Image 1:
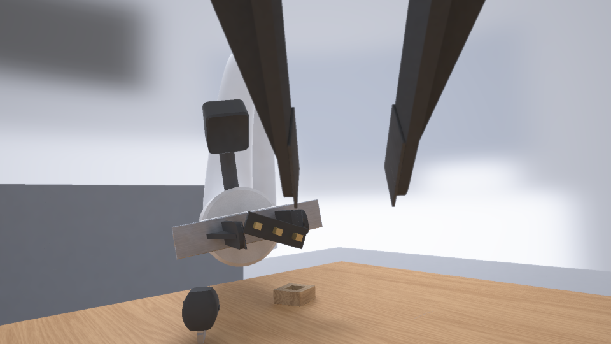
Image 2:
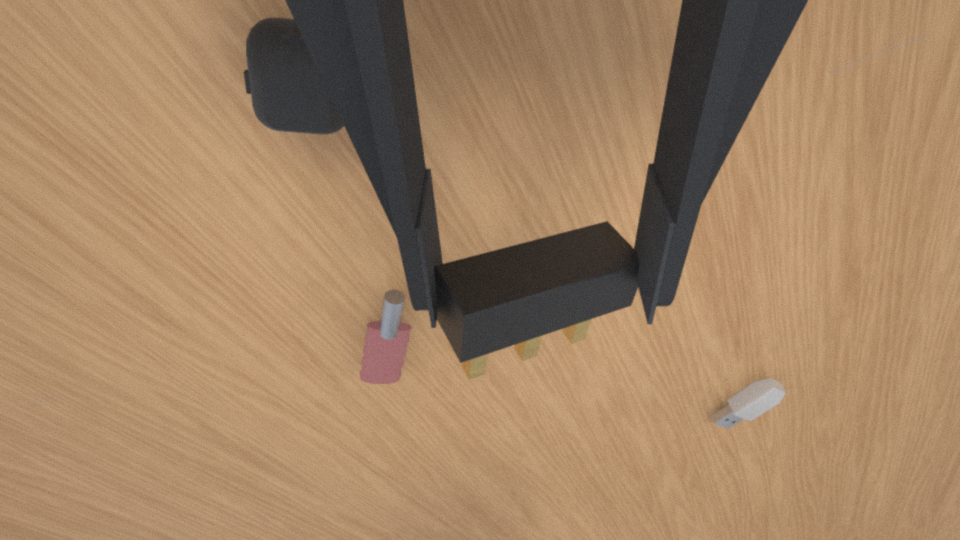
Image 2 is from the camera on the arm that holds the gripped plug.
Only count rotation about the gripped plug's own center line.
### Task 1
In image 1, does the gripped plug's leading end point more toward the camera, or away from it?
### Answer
Toward
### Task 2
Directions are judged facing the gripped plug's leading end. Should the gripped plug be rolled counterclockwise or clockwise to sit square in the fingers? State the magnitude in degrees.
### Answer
27 degrees counterclockwise
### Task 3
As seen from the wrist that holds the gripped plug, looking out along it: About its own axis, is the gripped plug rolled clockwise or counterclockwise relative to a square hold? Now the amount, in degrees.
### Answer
27 degrees counterclockwise
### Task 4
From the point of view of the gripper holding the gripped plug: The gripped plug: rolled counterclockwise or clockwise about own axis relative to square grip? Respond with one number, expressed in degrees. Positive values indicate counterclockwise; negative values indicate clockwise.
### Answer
+27
